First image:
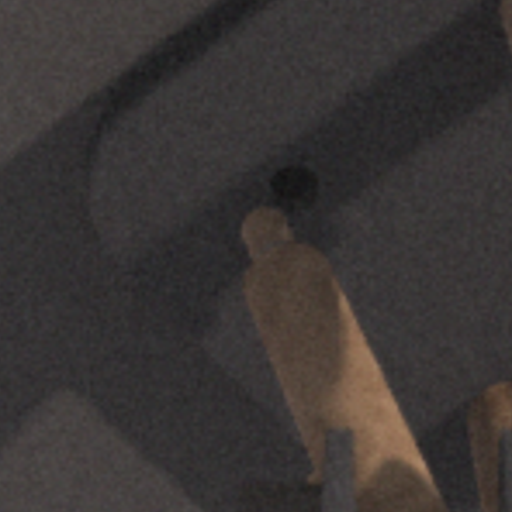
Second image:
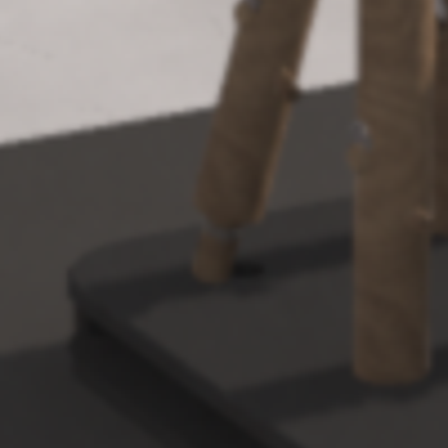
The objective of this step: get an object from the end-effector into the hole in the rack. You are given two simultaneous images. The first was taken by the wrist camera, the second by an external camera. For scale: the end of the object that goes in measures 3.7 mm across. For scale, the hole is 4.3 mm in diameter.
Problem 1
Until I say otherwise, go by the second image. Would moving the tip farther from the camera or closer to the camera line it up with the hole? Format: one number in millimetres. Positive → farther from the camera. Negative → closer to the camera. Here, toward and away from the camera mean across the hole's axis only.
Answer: 2.5
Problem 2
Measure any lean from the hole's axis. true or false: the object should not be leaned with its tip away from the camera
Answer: true
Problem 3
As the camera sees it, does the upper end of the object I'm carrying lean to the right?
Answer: Yes
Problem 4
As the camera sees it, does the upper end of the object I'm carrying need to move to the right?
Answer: No
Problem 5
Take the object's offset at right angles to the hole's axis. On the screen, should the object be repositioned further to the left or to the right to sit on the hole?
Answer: It should be repositioned further to the right.
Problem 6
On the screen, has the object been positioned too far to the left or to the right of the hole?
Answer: It has been positioned too far to the left.
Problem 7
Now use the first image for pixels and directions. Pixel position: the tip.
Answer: (262, 225)
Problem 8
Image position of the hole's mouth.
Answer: (294, 188)
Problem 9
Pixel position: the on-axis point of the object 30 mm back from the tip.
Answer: (366, 461)
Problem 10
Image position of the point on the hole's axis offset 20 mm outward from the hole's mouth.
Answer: (297, 314)
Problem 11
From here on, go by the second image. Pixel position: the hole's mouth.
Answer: (243, 270)
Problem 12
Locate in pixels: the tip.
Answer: (210, 273)
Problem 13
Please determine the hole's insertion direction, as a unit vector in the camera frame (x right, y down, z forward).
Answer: [-0.04, 0.96, 0.28]
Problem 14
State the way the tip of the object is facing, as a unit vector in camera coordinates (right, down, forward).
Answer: [-0.27, 0.88, 0.39]
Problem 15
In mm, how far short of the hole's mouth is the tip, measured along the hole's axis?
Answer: 0.6 mm
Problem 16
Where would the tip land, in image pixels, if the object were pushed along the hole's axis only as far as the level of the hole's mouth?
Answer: (210, 279)
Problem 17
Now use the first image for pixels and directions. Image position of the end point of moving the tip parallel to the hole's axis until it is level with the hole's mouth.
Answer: (262, 222)
